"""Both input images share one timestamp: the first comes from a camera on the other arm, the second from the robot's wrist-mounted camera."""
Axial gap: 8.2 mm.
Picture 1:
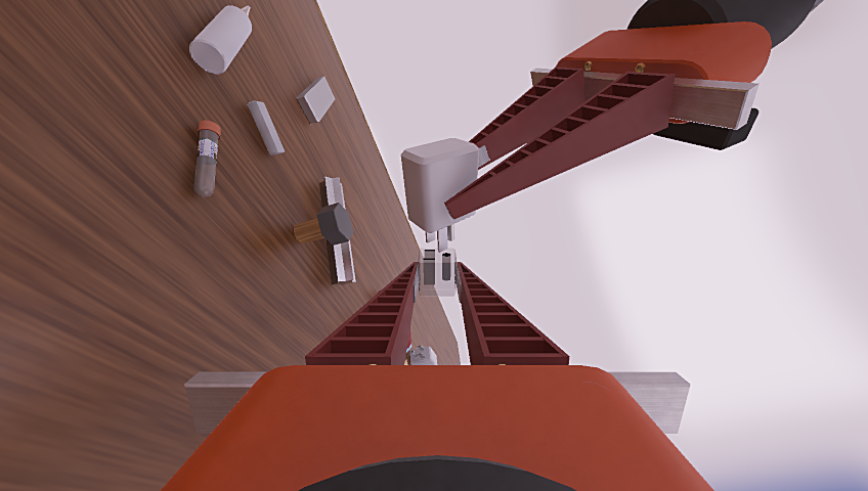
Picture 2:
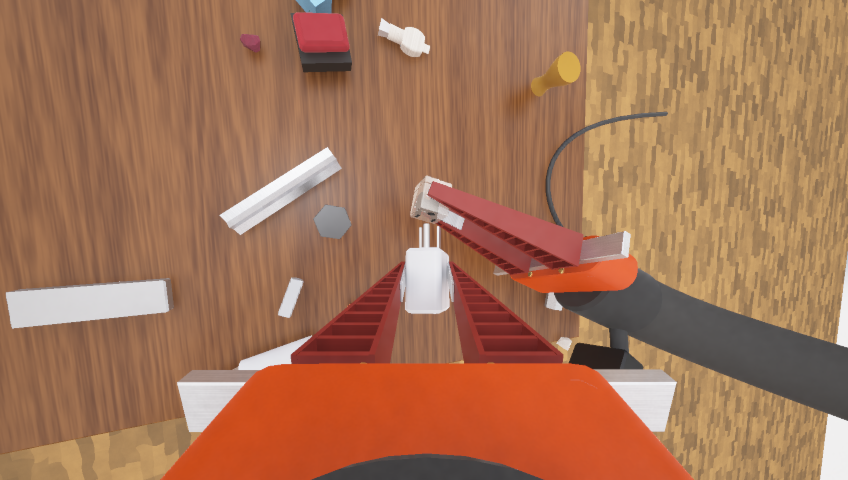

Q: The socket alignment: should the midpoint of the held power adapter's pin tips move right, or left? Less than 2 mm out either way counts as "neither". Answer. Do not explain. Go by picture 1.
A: left

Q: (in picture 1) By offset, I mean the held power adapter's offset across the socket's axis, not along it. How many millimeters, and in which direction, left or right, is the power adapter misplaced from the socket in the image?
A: 4 mm, right

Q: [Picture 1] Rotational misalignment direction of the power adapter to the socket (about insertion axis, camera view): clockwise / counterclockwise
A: counterclockwise

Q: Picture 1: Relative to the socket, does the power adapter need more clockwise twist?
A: Yes.

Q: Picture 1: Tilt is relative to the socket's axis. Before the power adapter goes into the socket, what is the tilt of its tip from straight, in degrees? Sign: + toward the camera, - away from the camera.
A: -11°

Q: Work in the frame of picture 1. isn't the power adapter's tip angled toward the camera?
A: no

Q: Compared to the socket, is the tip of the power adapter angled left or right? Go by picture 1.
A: Right.

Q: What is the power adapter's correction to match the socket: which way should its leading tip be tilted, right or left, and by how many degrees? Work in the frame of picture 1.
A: Left, 2 degrees

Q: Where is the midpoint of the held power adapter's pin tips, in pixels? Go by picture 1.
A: [443, 242]

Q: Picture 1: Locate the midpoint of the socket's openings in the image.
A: [437, 254]

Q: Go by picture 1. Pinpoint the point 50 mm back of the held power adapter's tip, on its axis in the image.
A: [440, 163]

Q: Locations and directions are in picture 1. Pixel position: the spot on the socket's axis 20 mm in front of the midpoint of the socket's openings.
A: [437, 224]

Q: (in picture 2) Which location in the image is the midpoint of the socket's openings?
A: [428, 216]

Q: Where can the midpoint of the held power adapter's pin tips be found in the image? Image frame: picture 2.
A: [428, 225]

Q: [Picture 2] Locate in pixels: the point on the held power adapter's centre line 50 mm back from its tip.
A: [428, 298]

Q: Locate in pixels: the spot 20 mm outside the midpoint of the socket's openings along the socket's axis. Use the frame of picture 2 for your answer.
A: [423, 242]

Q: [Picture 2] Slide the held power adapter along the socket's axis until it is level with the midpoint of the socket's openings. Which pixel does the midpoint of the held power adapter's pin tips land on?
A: [430, 215]

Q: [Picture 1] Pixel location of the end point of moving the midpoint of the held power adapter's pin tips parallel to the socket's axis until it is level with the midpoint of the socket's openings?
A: [443, 254]
